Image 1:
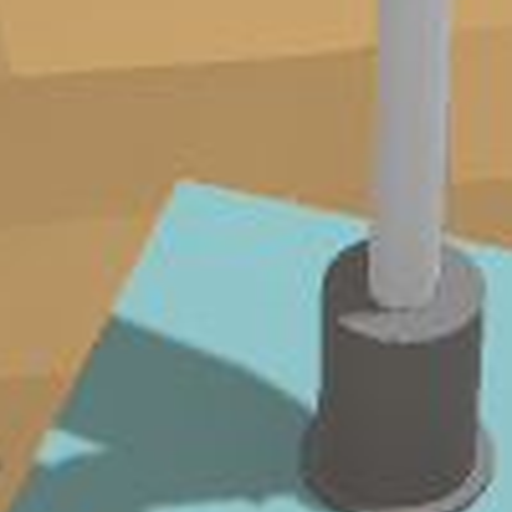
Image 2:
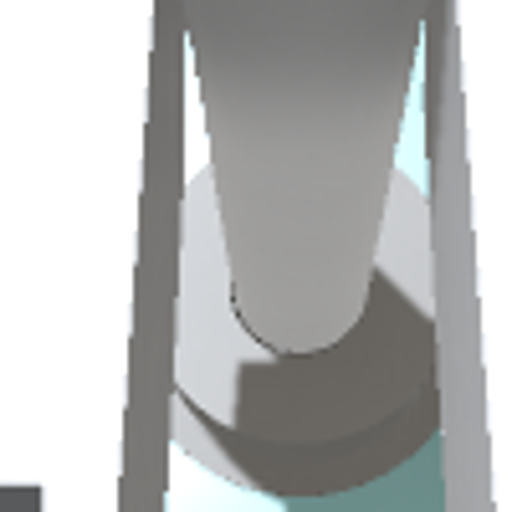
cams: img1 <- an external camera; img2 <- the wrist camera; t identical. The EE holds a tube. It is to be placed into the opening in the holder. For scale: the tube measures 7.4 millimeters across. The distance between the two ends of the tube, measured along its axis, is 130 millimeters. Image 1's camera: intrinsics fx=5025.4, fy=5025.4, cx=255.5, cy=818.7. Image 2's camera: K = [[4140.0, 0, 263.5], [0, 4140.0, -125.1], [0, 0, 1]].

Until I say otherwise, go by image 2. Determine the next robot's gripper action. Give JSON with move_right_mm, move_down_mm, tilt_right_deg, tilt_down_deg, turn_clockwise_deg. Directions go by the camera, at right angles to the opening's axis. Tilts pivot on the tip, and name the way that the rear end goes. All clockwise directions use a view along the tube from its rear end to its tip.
{"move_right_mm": -0.1, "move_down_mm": 0.1, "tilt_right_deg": 0, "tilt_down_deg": 0, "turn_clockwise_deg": 0}

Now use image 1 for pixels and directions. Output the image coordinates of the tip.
(403, 286)

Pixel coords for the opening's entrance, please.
(403, 287)

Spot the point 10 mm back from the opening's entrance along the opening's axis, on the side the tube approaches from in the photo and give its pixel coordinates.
(406, 214)

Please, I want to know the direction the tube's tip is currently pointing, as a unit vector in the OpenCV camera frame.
[-0.01, 0.68, 0.73]

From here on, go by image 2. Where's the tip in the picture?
(300, 285)

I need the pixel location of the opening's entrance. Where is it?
(298, 286)

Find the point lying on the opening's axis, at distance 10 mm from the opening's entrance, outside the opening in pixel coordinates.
(298, 270)

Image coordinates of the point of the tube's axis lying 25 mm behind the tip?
(301, 242)

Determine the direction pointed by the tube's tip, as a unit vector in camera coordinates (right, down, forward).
[0.01, 0.18, 0.98]

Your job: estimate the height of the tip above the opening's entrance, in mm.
0.2

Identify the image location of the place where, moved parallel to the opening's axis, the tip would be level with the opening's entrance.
(300, 285)

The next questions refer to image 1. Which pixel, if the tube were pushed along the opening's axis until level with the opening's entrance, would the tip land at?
(403, 287)
